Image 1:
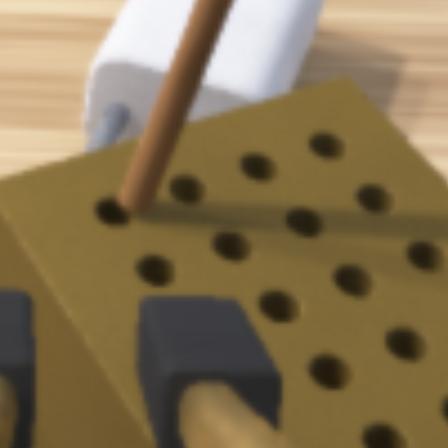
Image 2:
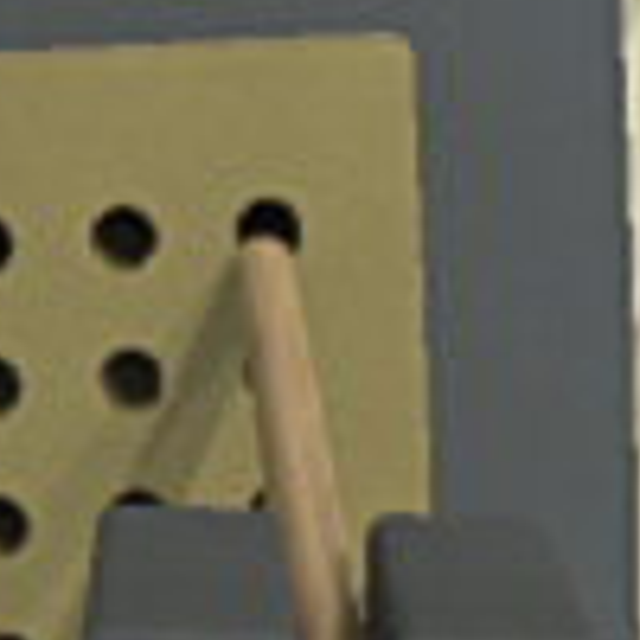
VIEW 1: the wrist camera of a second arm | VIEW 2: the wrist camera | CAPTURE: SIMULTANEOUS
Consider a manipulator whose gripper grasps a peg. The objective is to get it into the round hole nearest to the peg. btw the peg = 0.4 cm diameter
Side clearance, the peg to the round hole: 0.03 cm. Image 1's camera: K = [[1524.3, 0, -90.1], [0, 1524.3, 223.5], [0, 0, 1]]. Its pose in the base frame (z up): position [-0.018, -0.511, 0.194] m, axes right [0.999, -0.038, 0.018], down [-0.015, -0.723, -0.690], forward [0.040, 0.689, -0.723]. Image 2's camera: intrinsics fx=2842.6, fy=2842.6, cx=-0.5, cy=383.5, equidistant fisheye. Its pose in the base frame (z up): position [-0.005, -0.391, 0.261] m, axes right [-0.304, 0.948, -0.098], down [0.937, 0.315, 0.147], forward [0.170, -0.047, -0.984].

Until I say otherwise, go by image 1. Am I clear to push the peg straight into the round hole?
Not yet. Swing the peg's back end 10° left and 11° closer to the camera, pivoting on its leading end. Move the peg 2.1 mm left and 1.0 mm closer to the camera. Then push it straight in.
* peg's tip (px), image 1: (134, 202)
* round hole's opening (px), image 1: (115, 211)
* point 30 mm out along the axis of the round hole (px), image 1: (149, 10)
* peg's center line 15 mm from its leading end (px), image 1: (176, 98)
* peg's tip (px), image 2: (262, 266)
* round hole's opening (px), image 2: (267, 232)
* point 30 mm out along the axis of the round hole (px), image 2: (264, 280)
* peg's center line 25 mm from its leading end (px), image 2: (285, 406)
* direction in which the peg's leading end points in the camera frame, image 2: [0.03, -0.38, 0.92]
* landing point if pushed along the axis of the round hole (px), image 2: (262, 264)
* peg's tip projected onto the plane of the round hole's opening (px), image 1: (133, 208)

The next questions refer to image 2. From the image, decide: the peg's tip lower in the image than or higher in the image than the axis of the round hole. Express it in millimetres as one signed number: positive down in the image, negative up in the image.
+2.3

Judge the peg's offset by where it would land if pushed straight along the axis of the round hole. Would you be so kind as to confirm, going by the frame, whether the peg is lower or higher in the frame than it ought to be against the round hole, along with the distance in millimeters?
Lower, 2.3 mm
